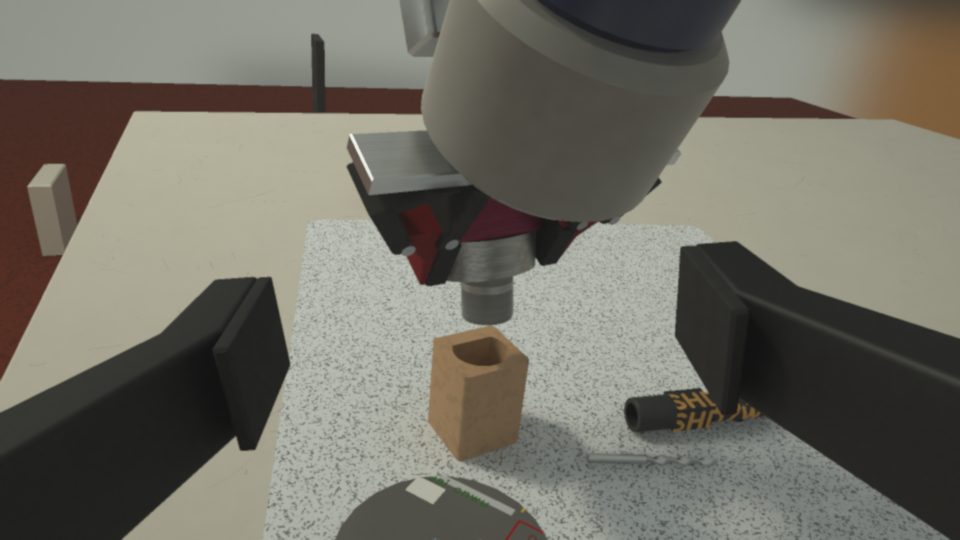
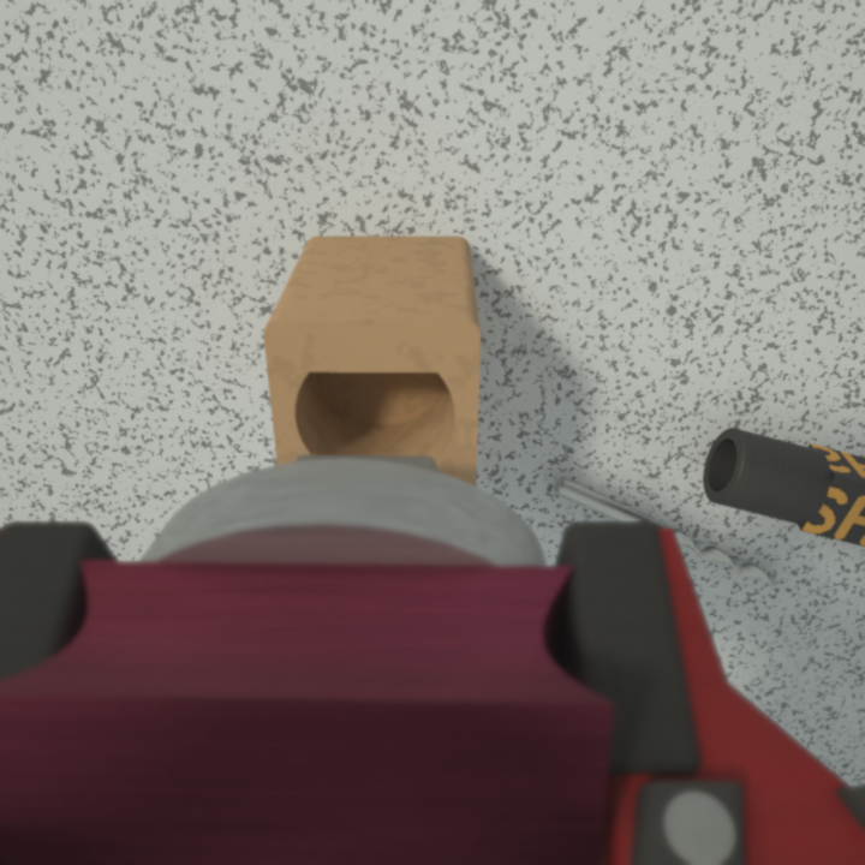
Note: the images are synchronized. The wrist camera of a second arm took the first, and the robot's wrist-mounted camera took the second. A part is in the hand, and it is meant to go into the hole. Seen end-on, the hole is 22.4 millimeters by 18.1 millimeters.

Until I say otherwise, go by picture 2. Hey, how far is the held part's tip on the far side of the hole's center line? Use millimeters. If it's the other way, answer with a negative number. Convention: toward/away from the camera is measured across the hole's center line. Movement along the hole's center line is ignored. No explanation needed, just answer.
+2
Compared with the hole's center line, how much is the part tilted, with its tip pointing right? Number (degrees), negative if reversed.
+2
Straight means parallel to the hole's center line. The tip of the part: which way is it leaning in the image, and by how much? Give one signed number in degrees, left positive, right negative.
-2°
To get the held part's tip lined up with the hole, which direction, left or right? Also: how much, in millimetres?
0 mm
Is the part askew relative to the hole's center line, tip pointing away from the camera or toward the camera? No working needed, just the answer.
Away
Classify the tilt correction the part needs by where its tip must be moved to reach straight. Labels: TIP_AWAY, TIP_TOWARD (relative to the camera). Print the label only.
TIP_TOWARD
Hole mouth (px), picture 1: (480, 349)
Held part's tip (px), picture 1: (487, 315)
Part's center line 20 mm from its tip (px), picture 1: (487, 265)
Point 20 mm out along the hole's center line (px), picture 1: (485, 305)
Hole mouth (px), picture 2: (375, 417)
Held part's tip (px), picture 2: (366, 495)
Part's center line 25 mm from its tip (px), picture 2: (341, 602)
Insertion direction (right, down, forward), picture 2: [0.01, -0.48, 0.88]
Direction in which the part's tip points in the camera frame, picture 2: [0.02, -0.33, 0.94]
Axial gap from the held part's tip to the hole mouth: 17 mm
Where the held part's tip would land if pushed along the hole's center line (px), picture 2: (375, 430)
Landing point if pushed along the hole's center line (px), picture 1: (483, 352)
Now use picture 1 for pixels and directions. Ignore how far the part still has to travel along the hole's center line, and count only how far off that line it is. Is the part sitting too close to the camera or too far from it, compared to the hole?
Too close
